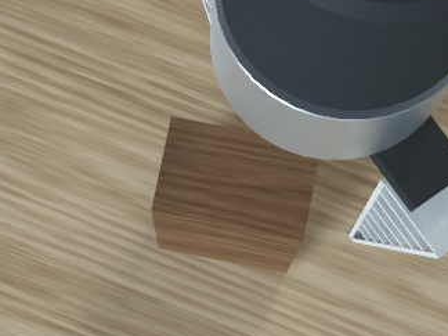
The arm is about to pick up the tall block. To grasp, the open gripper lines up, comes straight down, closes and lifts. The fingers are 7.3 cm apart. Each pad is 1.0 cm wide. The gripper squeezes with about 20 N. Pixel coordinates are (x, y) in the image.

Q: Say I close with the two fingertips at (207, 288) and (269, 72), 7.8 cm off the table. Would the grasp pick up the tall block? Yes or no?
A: Yes
